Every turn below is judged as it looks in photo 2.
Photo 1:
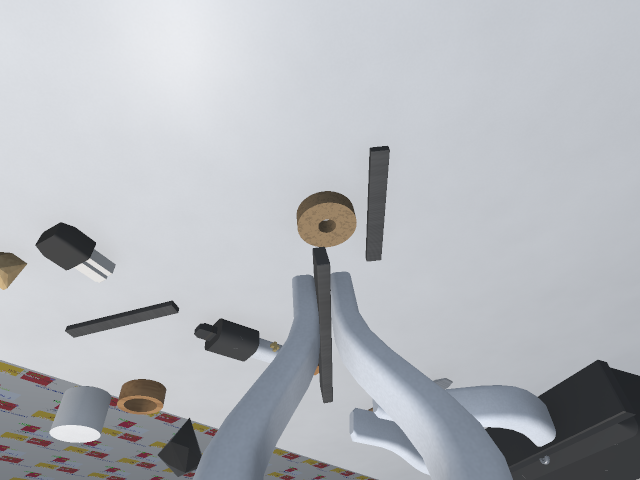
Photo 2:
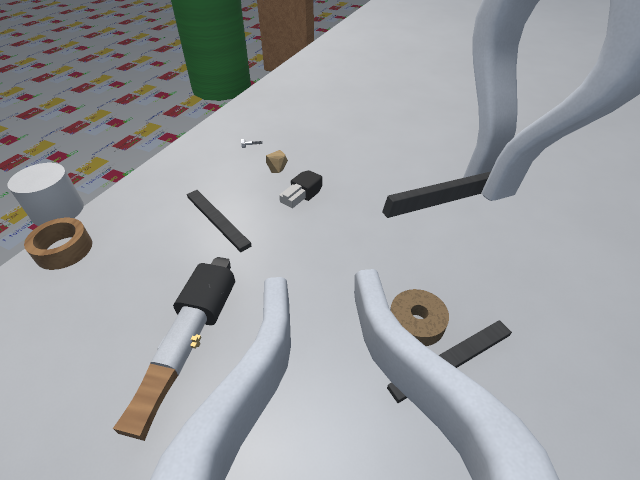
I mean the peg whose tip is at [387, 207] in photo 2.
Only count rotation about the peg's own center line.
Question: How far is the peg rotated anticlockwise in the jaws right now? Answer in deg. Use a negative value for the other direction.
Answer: -4.7
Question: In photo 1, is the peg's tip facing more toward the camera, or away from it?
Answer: away
